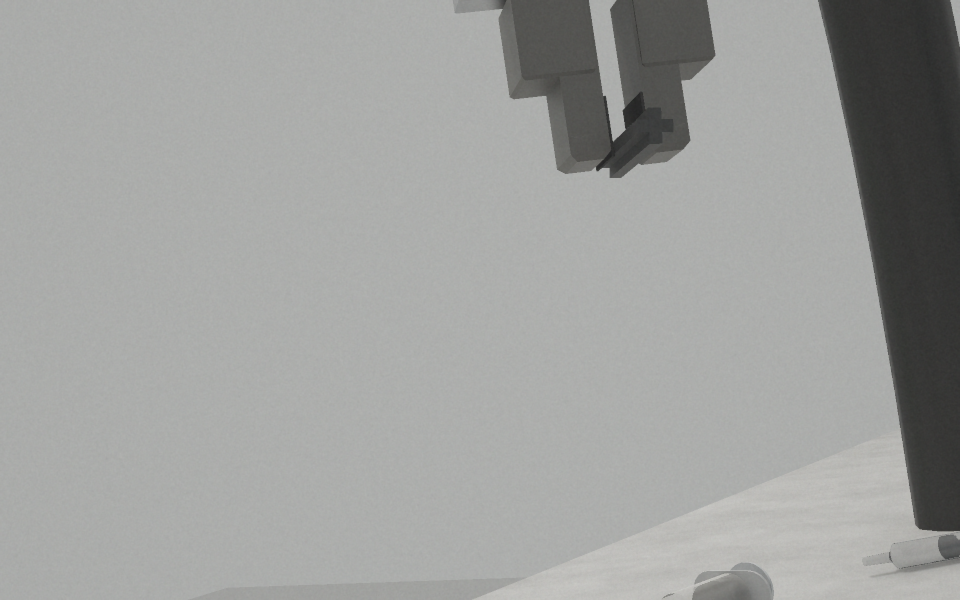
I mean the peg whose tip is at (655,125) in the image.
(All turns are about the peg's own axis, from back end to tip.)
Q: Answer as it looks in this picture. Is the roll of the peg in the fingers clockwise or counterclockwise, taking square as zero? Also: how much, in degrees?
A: Clockwise, 6°

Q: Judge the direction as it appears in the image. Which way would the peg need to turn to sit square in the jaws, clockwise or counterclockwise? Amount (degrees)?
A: Counterclockwise, 6°
